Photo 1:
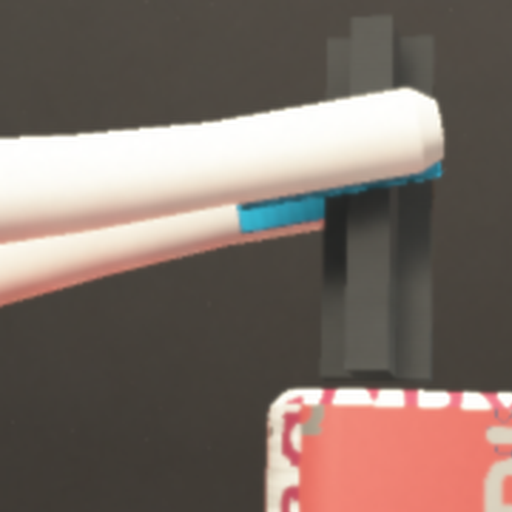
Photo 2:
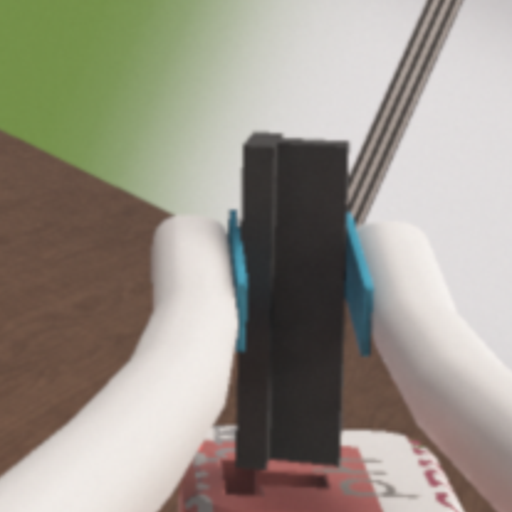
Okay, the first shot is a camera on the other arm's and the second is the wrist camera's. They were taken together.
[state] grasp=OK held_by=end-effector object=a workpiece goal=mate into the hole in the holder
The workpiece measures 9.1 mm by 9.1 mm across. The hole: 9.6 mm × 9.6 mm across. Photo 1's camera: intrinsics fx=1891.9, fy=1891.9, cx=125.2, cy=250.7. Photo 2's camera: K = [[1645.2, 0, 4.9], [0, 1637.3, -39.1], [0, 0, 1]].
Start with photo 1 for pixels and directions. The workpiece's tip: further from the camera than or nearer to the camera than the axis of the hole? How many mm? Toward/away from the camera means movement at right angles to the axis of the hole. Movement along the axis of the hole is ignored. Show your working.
Photo 1: tip at (372, 375), hole at (386, 408)
Photo 2: tip at (290, 456), hole at (274, 477)
Let g be the gap along the axis, d the offset away from photo 1's camera, and s the offset to the right in photo 1
s ≈ -1.2 mm
In photo 1 it looks 2.7 mm out along the axis: 1.0 g - 0.09 d = 2.7
In photo 2 it looks 1.4 mm across the axis (right is positive): -1.0 d - 0.02 s = 1.4
Solving: g = 2.6 mm, d = -1.4 mm
=> 1.4 mm nearer
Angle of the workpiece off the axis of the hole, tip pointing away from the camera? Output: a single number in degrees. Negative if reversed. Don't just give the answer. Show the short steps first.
Tip at (372, 375)
20 mm back along its center line: (376, 140)
If it were straight, that would be at (376, 140)
The difference has a component of 0.0 px further from the camera
At about 2.67 px/mm, that's 0.0 / 2.67 = 0.0 mm
Its back end leans asin(0.0 / 20) = 0° that way
=> 0
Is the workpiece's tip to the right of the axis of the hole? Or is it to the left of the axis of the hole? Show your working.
Tip at (372, 375), hole at (386, 408)
Gap along the axis ≈ 2.6 mm
Pushed straight in, it lands at (371, 406)
Its miss has a component of 15.0 px to the left
Scale that way ≈ 12.17 px/mm
Offset = 15.0 / 12.17 = 1.2 mm
=> left
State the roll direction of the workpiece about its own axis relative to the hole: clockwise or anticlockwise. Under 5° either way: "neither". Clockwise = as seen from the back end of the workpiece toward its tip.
clockwise
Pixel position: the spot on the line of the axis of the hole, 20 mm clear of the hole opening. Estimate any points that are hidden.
(390, 173)
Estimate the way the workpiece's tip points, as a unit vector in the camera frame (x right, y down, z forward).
[-0.04, 0.99, -0.16]
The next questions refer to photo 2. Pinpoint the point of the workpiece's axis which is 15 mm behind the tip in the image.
(294, 296)
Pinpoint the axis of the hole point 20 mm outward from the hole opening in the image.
(279, 266)
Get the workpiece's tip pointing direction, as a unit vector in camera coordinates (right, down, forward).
[-0.02, 1.00, 0.04]
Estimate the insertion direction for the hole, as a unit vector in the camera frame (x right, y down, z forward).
[-0.02, 1.00, 0.04]
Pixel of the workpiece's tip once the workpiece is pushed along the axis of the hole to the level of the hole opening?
(289, 483)
